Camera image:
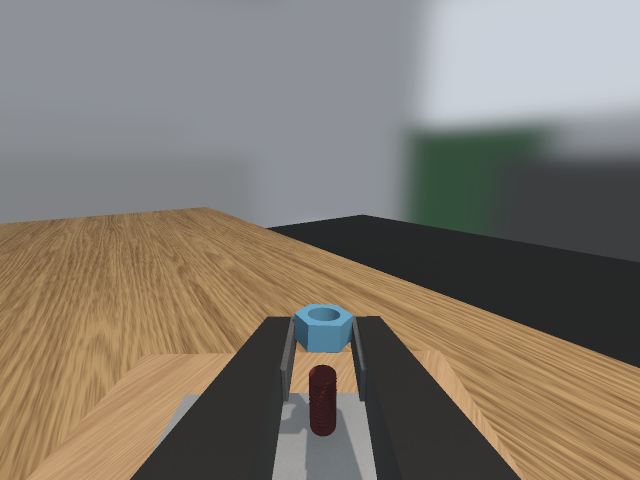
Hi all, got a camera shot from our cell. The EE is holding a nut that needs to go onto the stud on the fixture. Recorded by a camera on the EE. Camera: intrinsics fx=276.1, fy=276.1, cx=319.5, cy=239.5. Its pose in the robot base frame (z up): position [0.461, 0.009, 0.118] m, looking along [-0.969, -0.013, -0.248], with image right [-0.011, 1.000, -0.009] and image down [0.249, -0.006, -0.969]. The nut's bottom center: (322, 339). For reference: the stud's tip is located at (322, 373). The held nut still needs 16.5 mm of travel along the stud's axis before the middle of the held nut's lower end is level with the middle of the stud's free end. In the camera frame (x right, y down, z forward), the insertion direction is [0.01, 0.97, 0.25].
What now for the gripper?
Swing the nut's top 3° to the left and 6° nearer to the camera, pivoting on its bottom. Move the nut 4 mm further from the camera. Then push it straight on.

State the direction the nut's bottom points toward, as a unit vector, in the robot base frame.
[0.11, -0.05, -0.99]

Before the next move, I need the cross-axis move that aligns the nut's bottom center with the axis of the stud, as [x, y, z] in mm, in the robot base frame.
[-4.3, -0.2, 0.0]

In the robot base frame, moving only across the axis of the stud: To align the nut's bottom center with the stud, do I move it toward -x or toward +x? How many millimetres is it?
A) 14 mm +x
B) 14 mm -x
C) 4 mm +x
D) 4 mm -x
D

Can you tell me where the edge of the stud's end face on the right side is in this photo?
(336, 373)

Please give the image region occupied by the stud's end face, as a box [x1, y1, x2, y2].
[309, 364, 336, 383]

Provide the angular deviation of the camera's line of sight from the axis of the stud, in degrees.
50°

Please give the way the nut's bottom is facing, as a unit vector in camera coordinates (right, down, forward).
[-0.04, 0.99, 0.14]

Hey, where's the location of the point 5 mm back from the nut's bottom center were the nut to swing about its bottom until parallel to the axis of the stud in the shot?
(322, 325)
